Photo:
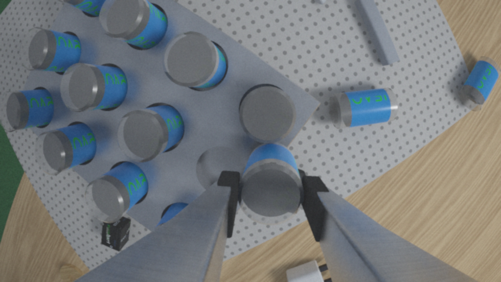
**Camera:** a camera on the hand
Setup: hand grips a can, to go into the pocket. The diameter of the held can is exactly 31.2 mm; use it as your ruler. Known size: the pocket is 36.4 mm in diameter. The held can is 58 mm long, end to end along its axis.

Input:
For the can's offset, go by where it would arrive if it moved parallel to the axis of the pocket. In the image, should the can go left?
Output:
Yes
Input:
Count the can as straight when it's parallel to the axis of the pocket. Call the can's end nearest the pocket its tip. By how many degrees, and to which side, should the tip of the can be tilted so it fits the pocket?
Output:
3.6° to the left
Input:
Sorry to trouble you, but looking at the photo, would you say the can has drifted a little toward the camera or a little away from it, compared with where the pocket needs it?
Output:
toward
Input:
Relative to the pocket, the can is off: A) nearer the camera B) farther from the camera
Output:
A
